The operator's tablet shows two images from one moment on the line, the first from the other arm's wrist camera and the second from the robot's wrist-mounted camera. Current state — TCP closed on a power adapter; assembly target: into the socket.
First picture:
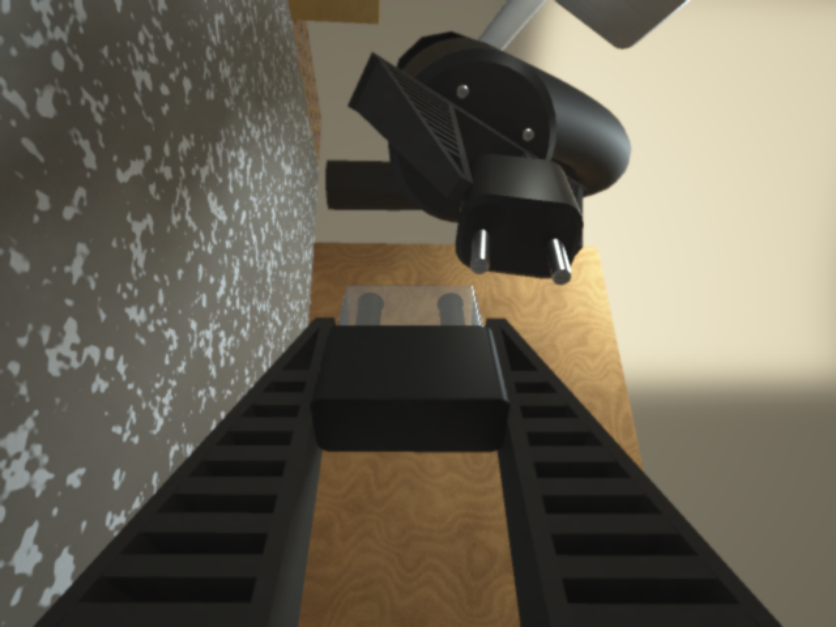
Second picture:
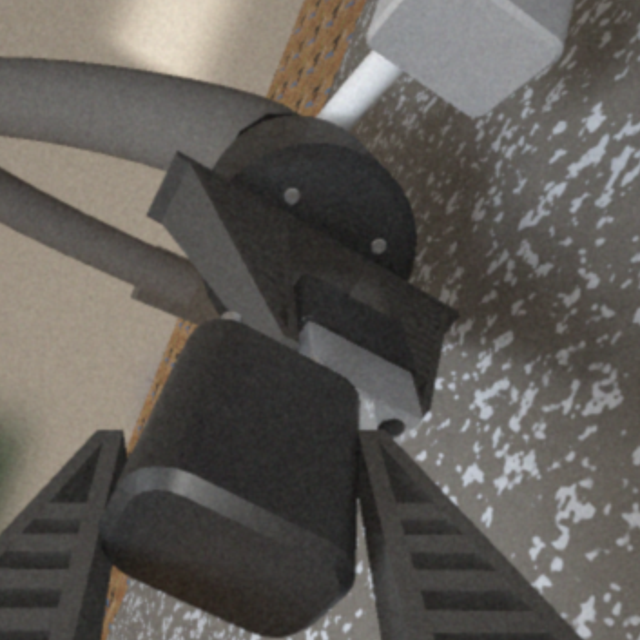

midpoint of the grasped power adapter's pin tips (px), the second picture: (275, 342)
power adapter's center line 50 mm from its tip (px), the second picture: (228, 531)
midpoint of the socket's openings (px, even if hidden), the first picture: (410, 303)
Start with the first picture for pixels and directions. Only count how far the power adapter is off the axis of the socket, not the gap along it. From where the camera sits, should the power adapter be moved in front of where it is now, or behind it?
behind
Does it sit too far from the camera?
No.
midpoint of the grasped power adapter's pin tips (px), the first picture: (520, 272)
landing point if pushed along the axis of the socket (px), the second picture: (275, 337)
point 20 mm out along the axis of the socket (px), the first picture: (410, 263)
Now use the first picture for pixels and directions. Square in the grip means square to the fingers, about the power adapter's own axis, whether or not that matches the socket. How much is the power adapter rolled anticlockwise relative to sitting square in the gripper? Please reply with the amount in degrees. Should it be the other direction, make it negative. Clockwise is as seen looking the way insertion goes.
-27
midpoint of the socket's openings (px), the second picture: (356, 411)
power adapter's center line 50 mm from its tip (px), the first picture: (512, 195)
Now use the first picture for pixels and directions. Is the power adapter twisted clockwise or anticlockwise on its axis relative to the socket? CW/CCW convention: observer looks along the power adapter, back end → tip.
anticlockwise
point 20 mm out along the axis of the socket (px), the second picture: (366, 480)
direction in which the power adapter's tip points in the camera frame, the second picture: [0.19, -0.58, 0.79]
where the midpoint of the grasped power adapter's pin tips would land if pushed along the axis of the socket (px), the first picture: (522, 276)
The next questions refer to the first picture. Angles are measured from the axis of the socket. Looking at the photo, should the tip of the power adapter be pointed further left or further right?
It should be pointed further right.
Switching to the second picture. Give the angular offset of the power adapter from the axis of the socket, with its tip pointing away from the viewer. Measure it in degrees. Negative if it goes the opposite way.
5
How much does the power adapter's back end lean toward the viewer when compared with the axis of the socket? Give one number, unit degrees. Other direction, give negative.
5
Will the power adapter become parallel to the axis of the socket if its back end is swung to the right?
yes
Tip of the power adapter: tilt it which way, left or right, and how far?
7° to the left
